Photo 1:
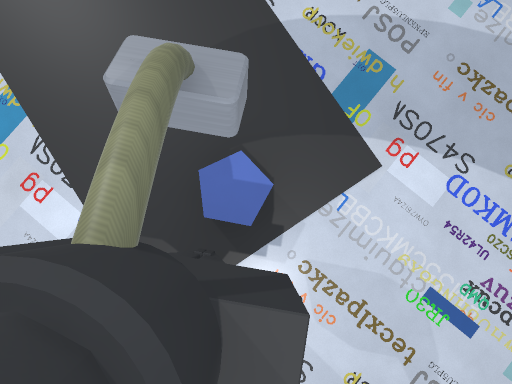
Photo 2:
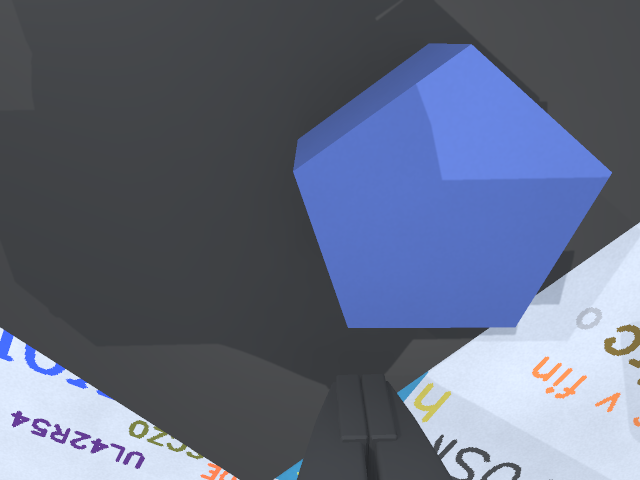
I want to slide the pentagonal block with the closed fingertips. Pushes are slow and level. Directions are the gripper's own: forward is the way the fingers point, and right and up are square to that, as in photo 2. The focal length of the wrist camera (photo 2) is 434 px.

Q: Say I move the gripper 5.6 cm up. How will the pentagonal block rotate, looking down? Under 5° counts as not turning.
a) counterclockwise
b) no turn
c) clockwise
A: c
